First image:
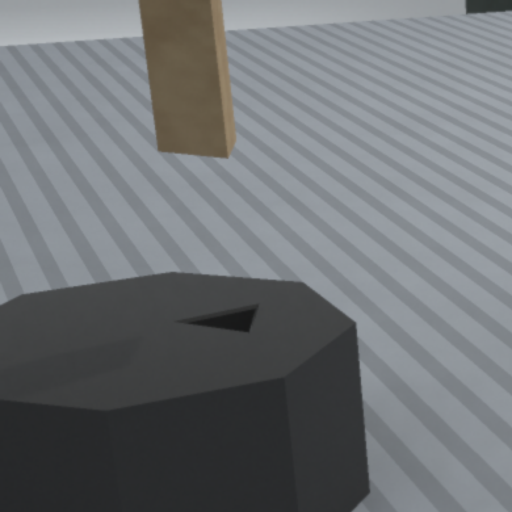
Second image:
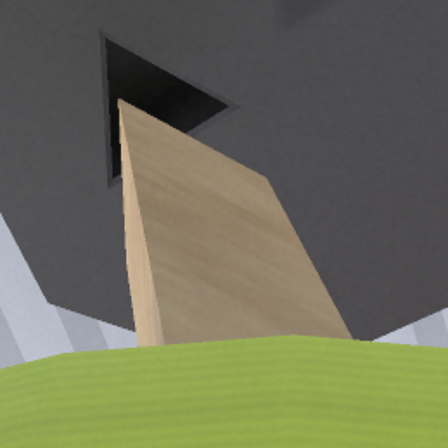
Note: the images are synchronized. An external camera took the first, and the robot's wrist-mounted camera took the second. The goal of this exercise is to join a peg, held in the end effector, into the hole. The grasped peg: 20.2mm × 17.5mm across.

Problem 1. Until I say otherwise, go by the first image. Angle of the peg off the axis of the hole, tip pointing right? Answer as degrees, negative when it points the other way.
0
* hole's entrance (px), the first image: (227, 319)
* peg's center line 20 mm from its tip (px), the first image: (197, 65)
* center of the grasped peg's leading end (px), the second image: (170, 181)
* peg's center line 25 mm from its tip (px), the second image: (187, 239)
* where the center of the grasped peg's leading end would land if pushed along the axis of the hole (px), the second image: (149, 109)
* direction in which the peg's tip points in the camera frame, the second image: [-0.13, -0.43, 0.89]
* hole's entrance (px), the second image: (149, 109)
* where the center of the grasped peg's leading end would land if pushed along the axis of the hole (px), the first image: (227, 319)
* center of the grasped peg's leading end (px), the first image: (207, 150)
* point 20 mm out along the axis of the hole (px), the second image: (158, 139)
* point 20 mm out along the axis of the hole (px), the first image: (218, 242)
